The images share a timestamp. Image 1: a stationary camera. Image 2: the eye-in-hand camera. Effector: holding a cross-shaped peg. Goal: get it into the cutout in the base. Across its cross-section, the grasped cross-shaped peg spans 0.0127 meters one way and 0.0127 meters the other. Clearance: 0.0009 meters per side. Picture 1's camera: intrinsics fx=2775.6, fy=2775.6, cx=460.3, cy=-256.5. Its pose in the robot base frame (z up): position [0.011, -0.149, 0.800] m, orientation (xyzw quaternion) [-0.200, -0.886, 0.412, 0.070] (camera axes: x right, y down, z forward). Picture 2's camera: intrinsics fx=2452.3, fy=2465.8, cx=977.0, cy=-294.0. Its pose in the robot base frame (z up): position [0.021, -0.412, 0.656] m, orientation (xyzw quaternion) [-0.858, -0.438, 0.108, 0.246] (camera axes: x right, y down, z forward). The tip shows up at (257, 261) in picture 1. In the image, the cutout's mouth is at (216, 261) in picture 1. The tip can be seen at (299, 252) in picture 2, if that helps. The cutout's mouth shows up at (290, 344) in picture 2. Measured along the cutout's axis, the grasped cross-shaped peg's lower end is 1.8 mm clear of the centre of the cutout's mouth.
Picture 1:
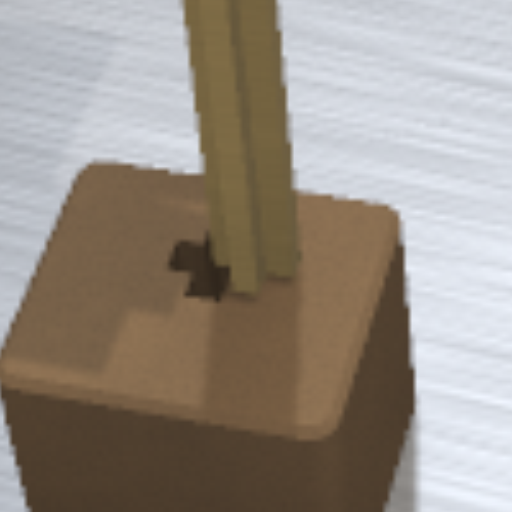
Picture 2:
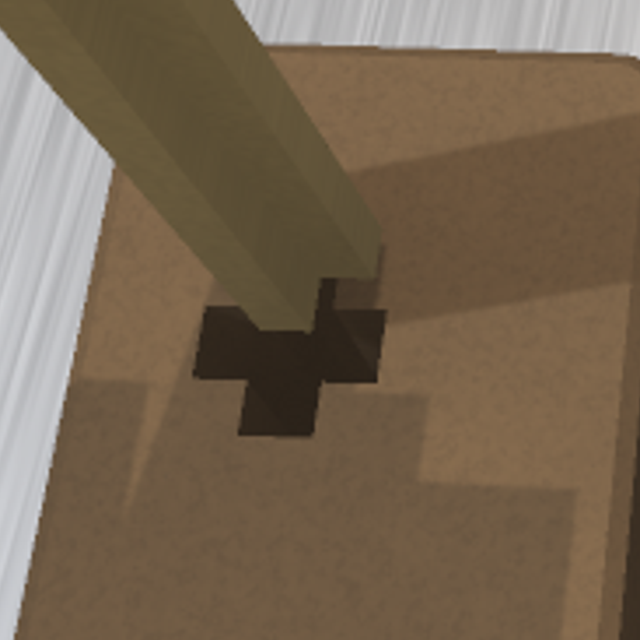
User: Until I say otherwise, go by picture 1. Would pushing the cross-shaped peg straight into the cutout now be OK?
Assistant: Not yet. Swing the cross-shaped peg's back end 2 degrees to the near side, pivoting on its tip. Move the cross-shaped peg 6.3 mm left and 2.7 mm to the far side. Then guide it straight in.
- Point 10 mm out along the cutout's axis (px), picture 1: (209, 219)
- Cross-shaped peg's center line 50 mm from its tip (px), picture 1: (232, 24)
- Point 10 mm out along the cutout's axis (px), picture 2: (262, 304)
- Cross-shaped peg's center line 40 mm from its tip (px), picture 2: (147, 49)
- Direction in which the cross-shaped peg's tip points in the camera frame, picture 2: [0.01, 0.52, 0.85]
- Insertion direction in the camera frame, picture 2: [-0.03, 0.52, 0.86]
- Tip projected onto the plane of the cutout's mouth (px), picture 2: (304, 259)
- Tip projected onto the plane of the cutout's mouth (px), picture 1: (258, 268)
